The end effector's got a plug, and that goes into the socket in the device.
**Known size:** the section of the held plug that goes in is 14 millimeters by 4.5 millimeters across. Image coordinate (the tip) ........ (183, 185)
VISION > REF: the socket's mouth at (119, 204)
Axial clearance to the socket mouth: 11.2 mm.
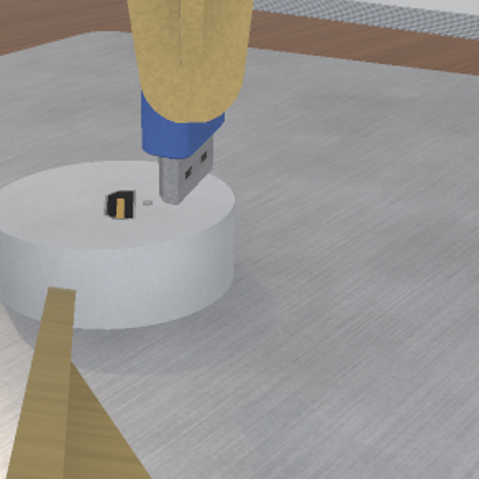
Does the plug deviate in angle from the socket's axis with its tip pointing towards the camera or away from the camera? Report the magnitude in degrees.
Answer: 8 degrees away
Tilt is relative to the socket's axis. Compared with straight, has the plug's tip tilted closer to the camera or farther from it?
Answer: Farther from the camera.
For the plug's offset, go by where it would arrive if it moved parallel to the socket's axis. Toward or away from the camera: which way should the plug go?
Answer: Away from the camera
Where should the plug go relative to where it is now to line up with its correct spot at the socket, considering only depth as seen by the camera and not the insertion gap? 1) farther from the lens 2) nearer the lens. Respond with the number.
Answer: 1
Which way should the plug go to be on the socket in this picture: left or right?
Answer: left
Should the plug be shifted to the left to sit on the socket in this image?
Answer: Yes
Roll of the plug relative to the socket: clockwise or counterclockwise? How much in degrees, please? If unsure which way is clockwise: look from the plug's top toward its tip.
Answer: 27 degrees clockwise
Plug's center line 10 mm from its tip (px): (184, 130)
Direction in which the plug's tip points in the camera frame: [0.05, 0.82, 0.57]
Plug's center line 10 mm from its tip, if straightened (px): (183, 127)
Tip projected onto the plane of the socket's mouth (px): (184, 245)
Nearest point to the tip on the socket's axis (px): (117, 149)
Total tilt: 8 degrees
